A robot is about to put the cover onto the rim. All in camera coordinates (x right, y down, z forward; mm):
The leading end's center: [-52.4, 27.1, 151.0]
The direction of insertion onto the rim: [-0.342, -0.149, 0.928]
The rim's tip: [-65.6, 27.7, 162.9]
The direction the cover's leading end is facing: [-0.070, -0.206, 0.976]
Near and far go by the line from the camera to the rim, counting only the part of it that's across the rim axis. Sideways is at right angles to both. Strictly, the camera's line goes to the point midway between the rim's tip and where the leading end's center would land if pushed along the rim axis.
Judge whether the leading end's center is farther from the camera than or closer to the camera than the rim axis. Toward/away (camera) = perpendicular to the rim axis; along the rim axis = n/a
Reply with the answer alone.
closer
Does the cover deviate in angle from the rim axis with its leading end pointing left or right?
right
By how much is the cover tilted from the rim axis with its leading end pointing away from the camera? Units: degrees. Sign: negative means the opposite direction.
-4
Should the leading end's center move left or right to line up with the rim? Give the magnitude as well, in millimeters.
left, 8.2 mm
